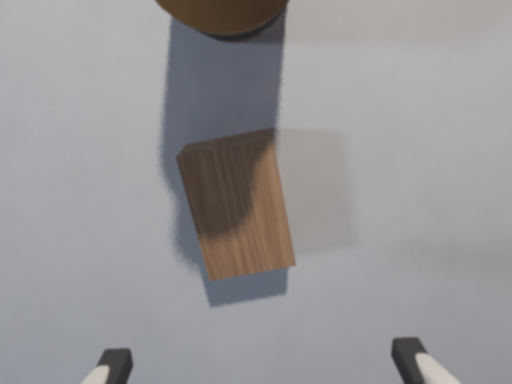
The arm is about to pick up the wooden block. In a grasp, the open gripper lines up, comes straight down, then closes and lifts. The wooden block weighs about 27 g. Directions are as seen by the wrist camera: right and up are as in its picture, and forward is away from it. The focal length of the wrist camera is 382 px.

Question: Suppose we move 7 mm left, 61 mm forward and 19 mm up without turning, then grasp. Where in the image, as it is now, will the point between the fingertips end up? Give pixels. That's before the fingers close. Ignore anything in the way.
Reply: [242, 250]

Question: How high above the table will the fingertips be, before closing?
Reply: 11 mm

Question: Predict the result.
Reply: It's held firmly, and lifts cleanly.
